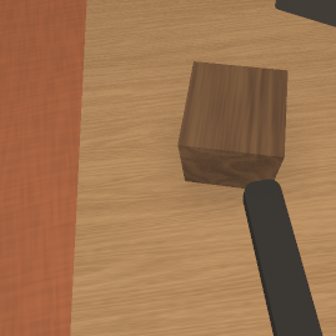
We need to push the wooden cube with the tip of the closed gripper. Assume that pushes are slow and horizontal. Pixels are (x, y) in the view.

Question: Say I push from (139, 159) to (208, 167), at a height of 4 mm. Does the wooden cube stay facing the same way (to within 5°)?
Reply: No
